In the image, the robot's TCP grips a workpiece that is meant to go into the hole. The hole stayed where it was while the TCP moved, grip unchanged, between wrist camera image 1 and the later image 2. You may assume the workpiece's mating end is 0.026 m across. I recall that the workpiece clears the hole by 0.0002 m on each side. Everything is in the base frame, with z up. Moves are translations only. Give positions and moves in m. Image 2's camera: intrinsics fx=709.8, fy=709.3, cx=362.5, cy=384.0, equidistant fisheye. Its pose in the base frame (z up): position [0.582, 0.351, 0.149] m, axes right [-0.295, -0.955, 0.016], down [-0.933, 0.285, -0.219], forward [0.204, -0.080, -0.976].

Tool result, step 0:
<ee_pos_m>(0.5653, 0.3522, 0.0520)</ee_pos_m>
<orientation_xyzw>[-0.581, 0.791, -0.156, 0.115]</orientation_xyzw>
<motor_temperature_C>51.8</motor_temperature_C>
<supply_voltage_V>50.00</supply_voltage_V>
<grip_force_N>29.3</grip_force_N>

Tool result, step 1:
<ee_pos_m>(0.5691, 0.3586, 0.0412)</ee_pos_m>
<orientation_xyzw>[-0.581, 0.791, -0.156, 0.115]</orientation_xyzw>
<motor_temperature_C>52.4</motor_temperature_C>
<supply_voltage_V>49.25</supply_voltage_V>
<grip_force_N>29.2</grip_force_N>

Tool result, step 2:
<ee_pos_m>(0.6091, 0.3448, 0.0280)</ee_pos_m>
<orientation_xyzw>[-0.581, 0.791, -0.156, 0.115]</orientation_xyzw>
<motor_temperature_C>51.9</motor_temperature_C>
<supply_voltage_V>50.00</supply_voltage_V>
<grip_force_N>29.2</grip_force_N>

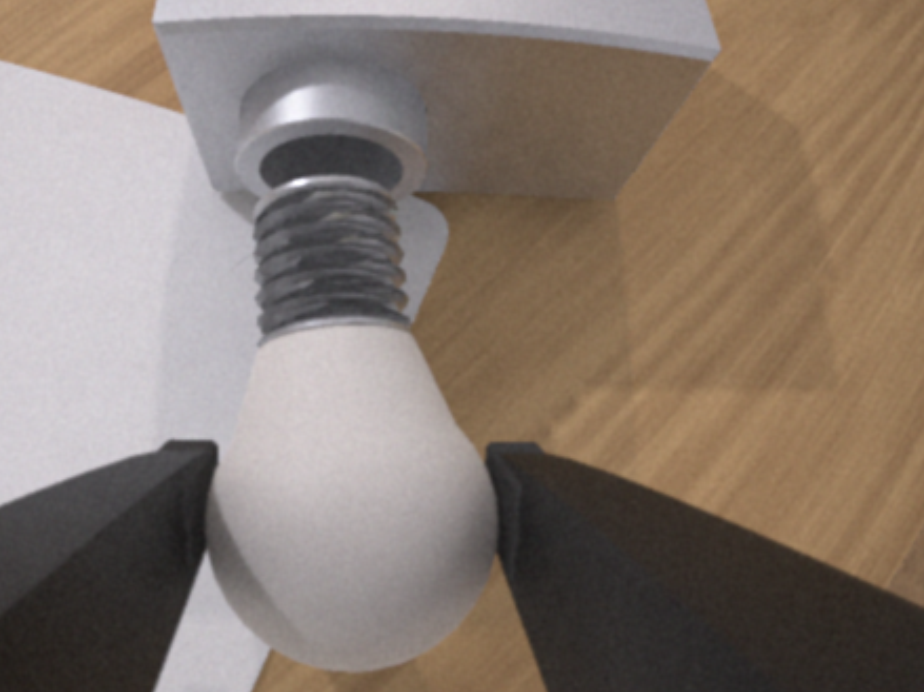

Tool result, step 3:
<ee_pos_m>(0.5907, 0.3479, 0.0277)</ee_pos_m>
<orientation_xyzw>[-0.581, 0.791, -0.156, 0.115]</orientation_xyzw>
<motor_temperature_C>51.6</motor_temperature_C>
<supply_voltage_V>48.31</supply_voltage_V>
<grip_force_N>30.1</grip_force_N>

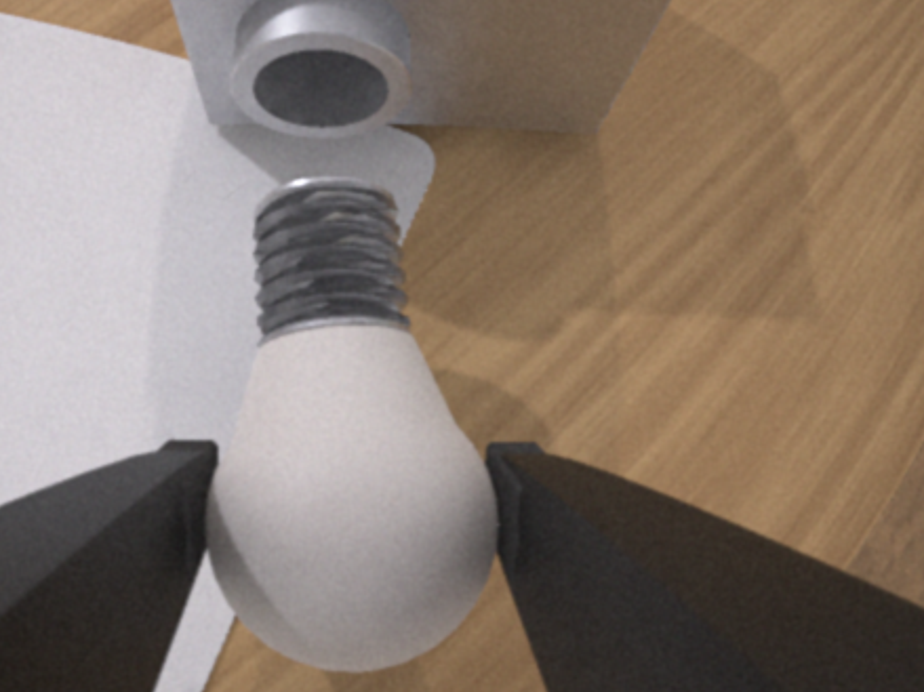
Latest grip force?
30.1 N
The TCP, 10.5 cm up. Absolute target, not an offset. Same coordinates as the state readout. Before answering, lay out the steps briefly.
Now at (0.5907, 0.3479, 0.0277)
Move by (0.0000, 0.0000, 0.1050)
x: 0.5907 + 0.0000 = 0.5907
y: 0.3479 + 0.0000 = 0.3479
z: 0.0277 + 0.1050 = 0.1327
=> (0.5907, 0.3479, 0.1327)
